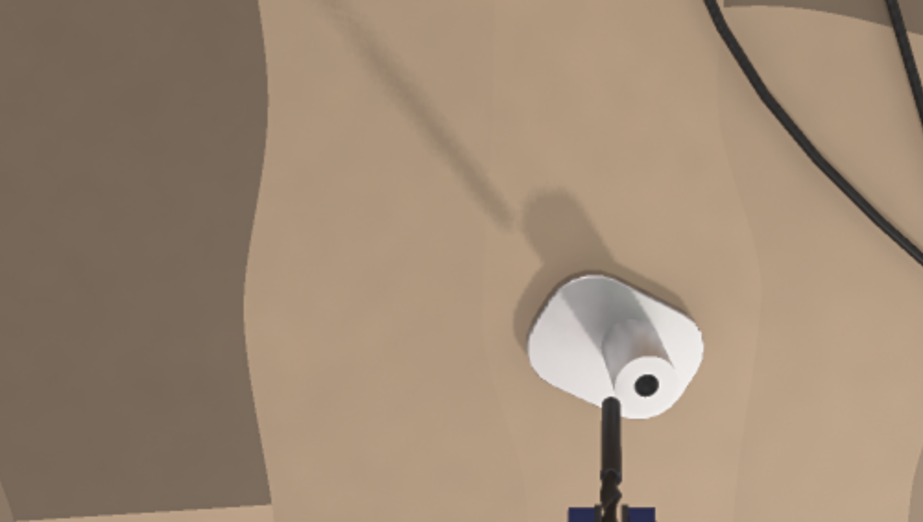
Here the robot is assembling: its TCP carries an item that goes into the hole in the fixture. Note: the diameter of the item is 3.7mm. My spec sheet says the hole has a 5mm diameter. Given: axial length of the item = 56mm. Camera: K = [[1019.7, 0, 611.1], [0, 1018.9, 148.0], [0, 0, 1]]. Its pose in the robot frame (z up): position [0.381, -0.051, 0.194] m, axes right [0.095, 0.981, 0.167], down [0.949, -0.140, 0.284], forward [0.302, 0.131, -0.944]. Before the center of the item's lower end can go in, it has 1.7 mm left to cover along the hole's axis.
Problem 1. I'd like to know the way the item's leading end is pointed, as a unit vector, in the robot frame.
[0.04, 0.16, -0.99]
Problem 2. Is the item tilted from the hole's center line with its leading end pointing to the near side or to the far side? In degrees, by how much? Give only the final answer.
Far side, 4.0°
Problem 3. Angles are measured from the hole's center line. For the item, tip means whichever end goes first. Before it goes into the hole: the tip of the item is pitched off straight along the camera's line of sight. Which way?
Away from the lens
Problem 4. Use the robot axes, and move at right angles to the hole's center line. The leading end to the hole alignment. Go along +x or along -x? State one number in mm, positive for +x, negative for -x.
-1.7
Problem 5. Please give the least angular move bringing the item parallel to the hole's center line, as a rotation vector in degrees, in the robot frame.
[-9, 2, 0]
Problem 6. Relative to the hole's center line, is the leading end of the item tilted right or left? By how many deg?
Right, 8.8°
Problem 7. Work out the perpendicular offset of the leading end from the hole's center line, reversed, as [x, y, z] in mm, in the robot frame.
[-1.7, 7.5, 0.0]
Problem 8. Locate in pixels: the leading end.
(611, 404)
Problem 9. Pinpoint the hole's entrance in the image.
(646, 385)
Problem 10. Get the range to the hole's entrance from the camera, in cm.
20.4 cm
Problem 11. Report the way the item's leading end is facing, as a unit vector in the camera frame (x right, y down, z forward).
[0.00, -0.27, 0.96]
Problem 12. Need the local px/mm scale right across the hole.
5.1
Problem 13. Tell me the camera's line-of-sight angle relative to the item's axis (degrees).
29.7°
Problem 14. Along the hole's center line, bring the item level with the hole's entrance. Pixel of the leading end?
(609, 399)
